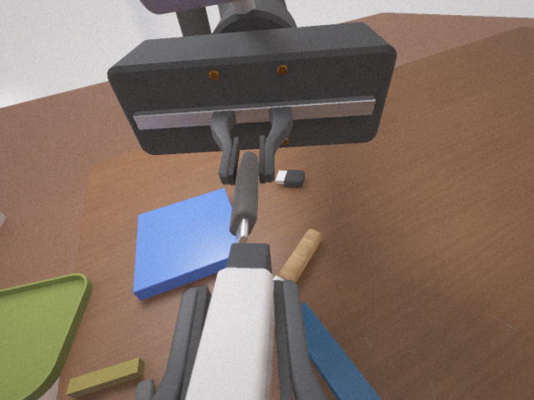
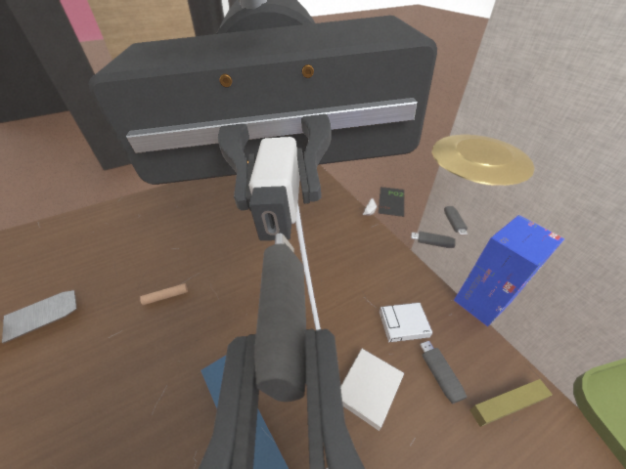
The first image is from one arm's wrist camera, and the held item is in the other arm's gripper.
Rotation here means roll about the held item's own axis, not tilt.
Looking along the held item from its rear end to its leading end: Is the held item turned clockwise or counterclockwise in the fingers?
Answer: counterclockwise

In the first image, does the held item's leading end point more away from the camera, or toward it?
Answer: toward

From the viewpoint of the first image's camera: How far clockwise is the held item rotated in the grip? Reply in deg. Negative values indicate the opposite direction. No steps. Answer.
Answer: 23

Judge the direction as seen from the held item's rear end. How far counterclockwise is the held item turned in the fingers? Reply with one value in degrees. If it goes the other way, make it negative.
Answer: 23
